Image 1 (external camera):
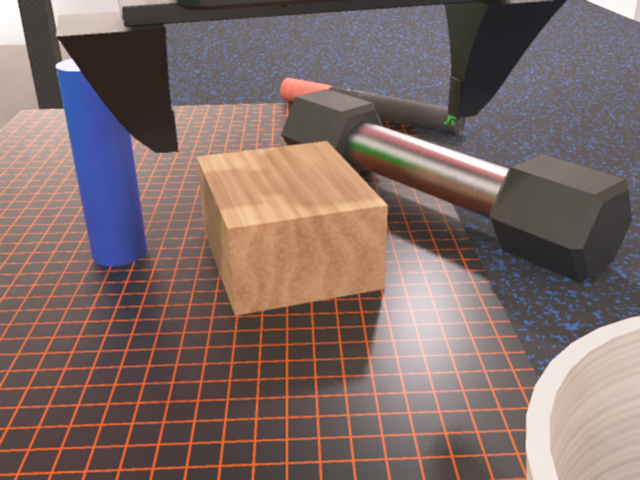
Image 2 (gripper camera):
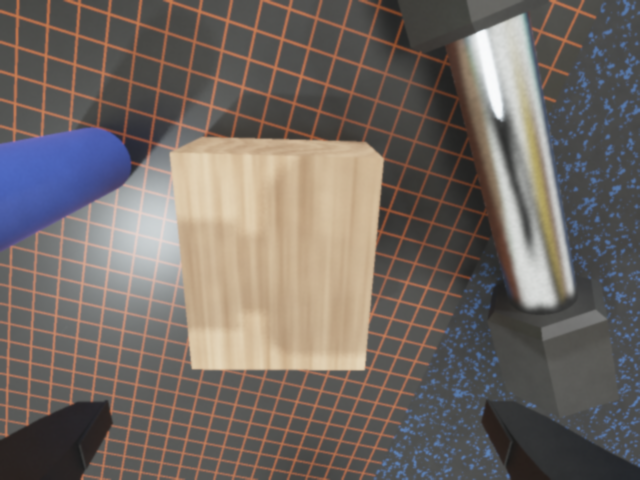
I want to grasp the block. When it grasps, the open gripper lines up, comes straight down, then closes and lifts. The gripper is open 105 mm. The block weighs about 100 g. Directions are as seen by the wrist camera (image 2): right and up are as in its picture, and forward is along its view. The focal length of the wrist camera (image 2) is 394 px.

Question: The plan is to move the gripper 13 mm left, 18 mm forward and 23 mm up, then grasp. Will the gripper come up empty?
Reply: Yes

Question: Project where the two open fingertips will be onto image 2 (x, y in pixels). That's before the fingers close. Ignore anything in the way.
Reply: [101, 315] and [422, 318]
